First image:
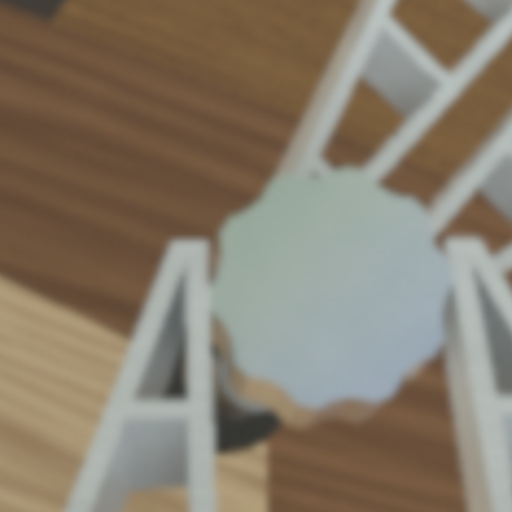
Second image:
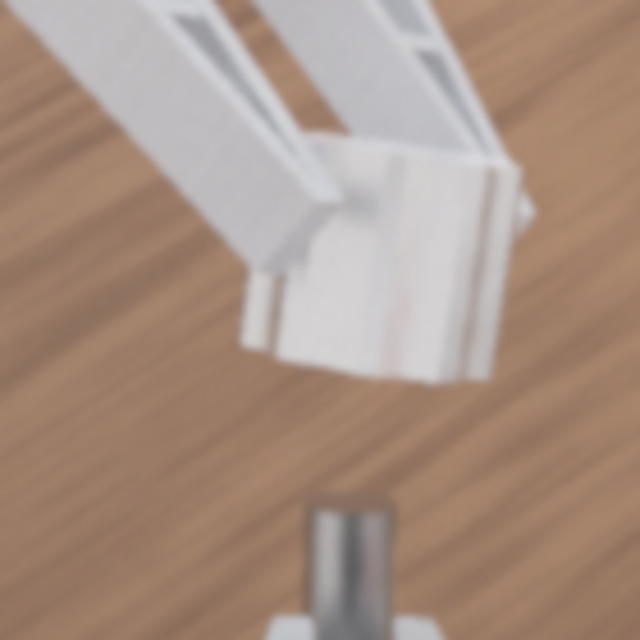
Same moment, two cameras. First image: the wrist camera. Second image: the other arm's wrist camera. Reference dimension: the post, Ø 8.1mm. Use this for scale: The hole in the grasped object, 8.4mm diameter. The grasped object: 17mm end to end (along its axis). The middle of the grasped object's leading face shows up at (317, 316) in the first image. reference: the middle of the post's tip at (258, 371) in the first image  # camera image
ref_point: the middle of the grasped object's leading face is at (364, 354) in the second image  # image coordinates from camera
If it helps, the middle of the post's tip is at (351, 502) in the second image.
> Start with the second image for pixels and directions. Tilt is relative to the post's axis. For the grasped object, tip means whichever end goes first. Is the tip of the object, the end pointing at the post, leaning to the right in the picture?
No
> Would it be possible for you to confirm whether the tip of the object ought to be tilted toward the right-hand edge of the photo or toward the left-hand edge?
It ought to be tilted toward the right-hand edge.
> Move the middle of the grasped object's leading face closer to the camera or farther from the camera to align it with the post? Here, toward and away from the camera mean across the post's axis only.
farther
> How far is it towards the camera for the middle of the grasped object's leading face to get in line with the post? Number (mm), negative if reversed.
-5.5
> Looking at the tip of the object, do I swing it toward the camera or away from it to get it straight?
Away
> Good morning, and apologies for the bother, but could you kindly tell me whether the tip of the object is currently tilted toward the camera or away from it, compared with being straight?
Toward
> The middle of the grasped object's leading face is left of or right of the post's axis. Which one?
right
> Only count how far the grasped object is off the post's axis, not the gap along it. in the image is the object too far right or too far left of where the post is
too far right
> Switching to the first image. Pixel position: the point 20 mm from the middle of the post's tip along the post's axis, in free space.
(292, 356)
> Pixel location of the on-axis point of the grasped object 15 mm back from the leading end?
(330, 290)
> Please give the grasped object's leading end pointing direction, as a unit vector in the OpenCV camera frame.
[-0.05, 0.16, 0.99]
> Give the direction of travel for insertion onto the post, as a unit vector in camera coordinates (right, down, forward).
[-0.16, 0.10, 0.98]
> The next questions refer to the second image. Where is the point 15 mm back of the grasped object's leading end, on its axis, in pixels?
(390, 173)
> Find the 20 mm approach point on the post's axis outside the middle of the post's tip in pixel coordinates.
(356, 272)
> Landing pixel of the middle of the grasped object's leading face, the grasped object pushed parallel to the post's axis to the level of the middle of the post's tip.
(360, 519)
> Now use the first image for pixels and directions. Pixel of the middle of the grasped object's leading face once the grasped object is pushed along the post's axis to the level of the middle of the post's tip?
(291, 329)
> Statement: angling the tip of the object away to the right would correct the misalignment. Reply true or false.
false
